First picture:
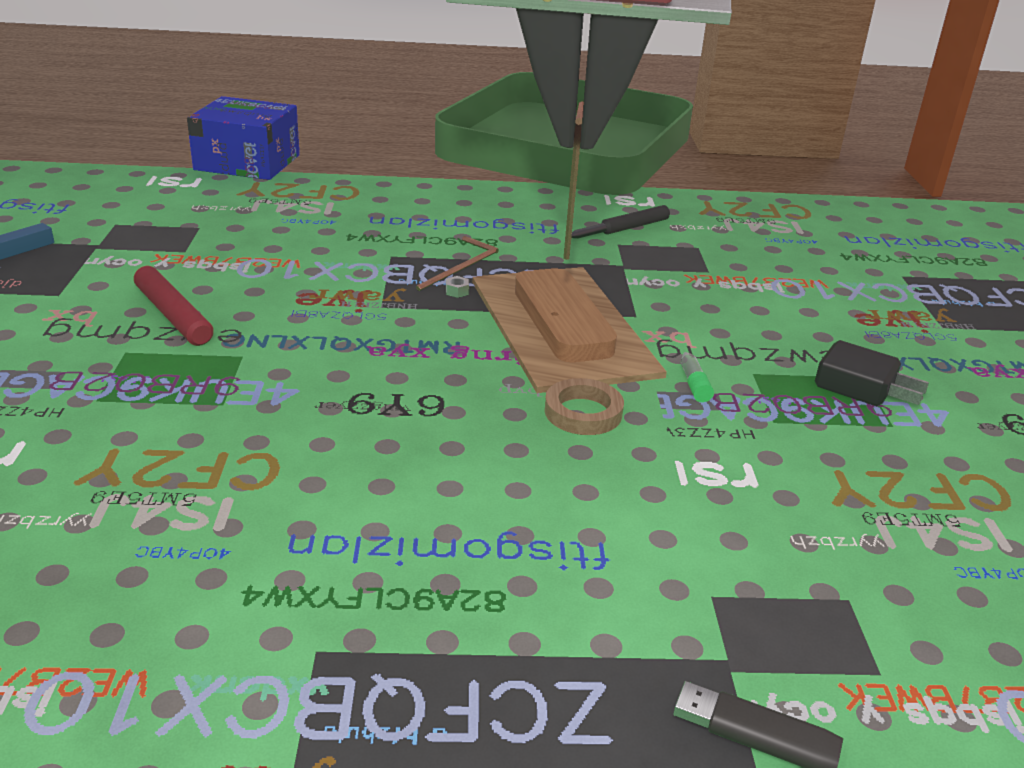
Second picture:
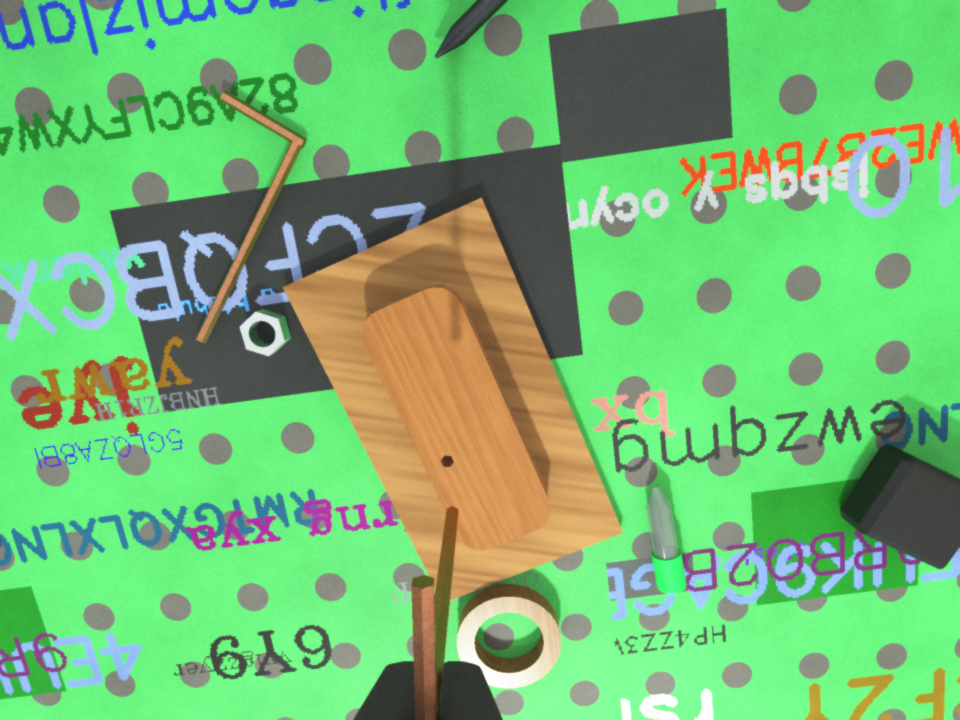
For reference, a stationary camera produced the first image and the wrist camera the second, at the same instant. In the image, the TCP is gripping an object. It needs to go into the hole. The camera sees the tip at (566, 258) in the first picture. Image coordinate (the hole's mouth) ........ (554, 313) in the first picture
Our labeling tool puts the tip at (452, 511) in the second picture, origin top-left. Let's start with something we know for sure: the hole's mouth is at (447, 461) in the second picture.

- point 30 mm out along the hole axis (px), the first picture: (559, 263)
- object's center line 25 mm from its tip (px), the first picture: (570, 213)
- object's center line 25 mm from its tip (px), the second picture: (446, 561)
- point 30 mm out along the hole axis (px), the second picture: (440, 502)
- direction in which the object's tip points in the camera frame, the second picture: [0.00, -0.21, 0.98]
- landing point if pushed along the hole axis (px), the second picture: (458, 464)
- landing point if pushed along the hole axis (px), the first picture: (561, 315)
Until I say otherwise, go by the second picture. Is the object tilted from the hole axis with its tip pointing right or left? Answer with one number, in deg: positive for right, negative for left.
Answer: 0
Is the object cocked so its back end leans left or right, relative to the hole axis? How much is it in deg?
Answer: 0°
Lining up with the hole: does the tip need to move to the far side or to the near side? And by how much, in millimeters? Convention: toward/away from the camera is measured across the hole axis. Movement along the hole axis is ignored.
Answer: near side, 0.4 mm
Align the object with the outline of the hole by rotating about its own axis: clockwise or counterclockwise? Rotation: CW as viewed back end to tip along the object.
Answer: counterclockwise
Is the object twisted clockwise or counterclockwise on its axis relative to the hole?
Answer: clockwise
